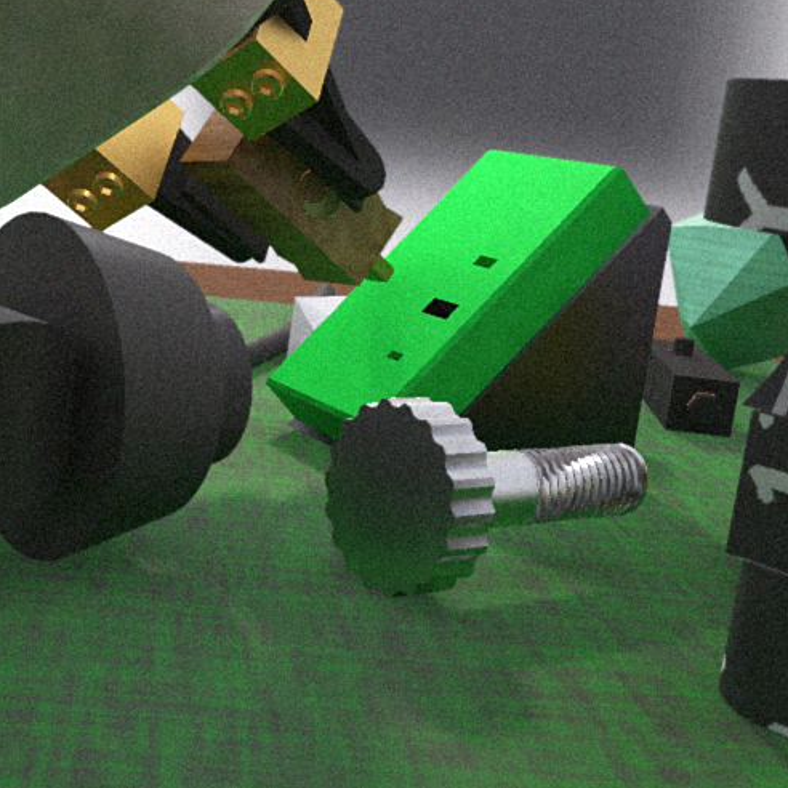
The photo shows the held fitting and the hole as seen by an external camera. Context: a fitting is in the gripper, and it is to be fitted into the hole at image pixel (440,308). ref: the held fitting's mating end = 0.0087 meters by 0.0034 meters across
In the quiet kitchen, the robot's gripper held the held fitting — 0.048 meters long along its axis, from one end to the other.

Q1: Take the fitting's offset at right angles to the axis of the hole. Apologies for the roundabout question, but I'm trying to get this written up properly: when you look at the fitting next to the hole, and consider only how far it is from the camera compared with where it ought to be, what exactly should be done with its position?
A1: Move it closer to the camera

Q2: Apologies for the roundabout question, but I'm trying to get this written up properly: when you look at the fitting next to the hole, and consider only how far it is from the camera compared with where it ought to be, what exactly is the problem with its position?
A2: It's too far from the camera

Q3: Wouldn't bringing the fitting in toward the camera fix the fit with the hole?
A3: Yes

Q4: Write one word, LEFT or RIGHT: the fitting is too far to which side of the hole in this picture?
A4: LEFT

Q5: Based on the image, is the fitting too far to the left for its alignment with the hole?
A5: Yes

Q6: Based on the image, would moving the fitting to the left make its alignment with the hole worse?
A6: Yes

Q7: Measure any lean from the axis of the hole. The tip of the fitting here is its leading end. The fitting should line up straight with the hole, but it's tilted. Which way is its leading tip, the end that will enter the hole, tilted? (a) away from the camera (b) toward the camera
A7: a

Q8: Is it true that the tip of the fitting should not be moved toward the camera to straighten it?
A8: No

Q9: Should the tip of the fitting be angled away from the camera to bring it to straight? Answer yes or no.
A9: no

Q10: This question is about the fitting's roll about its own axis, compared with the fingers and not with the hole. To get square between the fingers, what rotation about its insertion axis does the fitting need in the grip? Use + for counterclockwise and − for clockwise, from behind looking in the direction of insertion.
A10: 31°

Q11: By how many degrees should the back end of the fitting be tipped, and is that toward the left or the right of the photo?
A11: 8°, toward the right.
